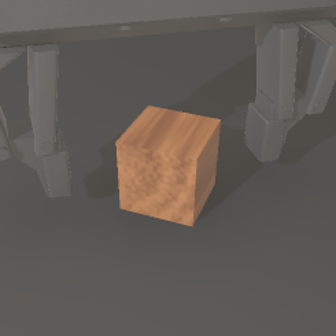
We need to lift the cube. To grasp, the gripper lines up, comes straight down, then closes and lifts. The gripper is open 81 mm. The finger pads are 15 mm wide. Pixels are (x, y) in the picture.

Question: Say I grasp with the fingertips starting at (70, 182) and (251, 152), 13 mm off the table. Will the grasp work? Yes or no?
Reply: Yes
